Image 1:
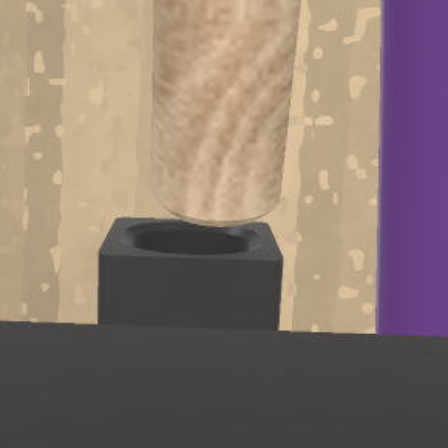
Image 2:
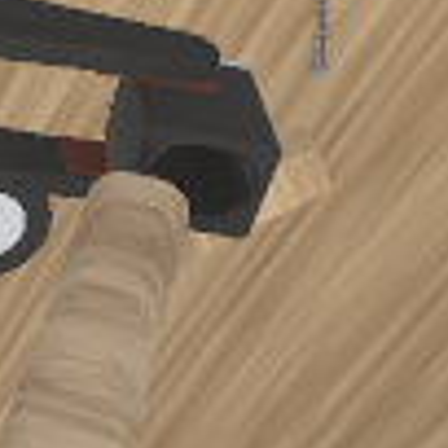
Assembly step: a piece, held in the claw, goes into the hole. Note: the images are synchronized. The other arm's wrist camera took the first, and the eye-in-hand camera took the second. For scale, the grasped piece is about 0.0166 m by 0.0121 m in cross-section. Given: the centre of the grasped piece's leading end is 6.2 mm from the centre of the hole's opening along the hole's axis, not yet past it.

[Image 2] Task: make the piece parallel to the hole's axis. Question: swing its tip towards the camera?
Yes

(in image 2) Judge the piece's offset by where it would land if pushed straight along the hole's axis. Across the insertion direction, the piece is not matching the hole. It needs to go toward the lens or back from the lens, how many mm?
Back from the lens, 3 mm.

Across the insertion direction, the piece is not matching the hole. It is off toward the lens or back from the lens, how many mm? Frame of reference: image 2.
Toward the lens, 3 mm.

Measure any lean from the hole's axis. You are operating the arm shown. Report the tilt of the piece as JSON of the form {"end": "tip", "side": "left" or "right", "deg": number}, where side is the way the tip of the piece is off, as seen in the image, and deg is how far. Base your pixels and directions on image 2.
{"end": "tip", "side": "right", "deg": 14}

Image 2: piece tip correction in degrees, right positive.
-14

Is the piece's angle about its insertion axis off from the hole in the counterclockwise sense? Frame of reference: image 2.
Yes.
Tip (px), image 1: (213, 194)
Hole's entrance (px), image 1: (191, 236)
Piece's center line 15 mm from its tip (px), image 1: (222, 38)
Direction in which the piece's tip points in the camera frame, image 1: [-0.03, 0.84, 0.55]
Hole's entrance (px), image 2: (199, 184)
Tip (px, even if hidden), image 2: (138, 204)
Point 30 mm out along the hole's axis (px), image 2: (231, 296)
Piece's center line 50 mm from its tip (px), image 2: (80, 397)
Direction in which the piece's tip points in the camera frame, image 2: [0.22, -0.56, 0.80]
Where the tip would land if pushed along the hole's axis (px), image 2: (134, 183)
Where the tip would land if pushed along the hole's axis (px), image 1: (210, 256)

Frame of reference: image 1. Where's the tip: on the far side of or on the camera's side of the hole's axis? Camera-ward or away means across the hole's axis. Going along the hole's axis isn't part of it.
Camera's side
